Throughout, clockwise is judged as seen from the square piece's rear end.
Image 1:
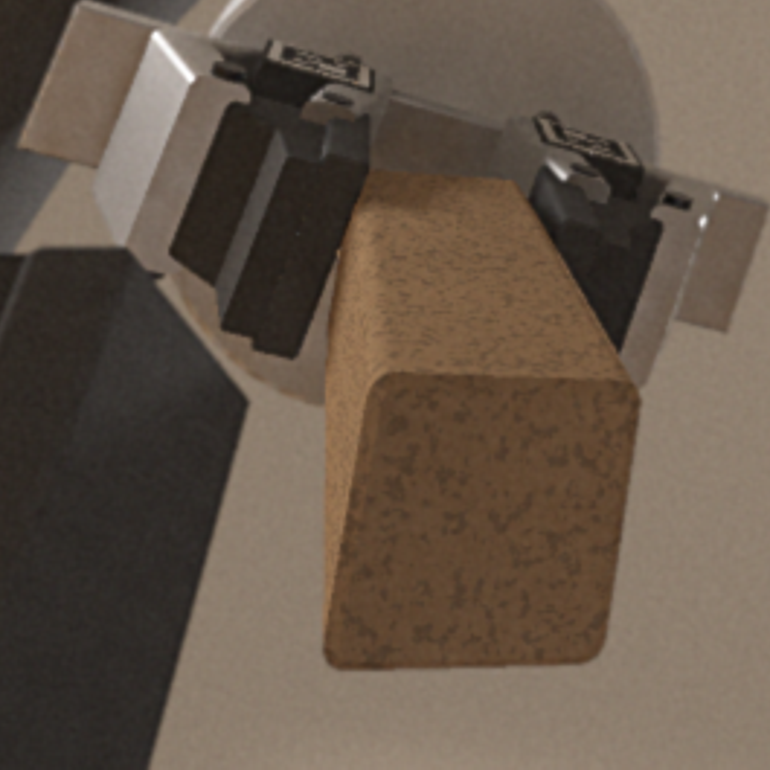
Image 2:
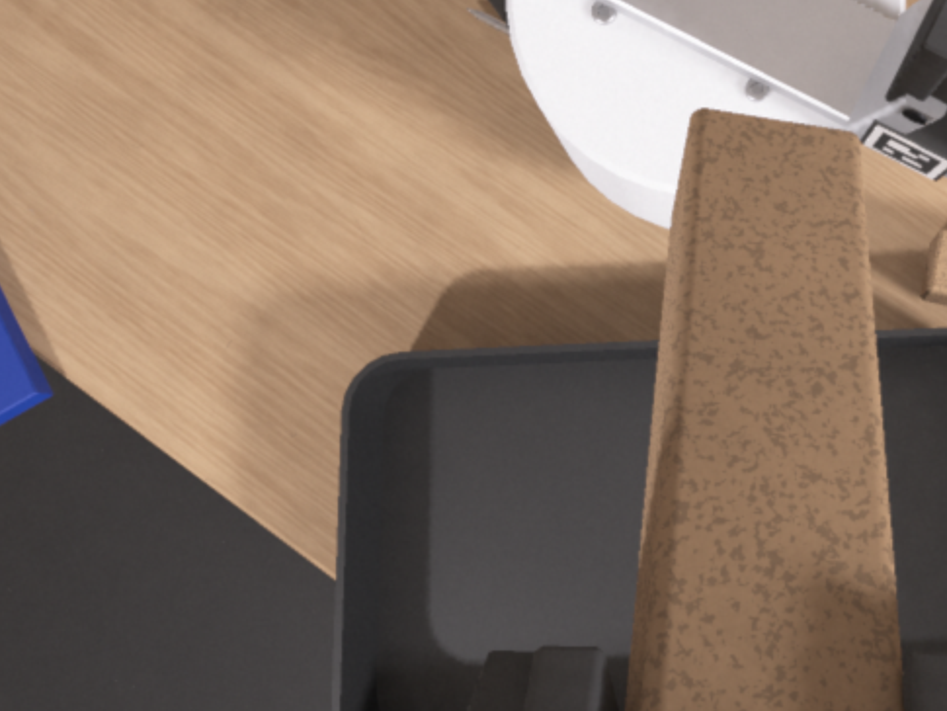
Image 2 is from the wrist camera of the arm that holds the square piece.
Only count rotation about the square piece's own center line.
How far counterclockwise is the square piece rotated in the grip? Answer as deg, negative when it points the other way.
-11
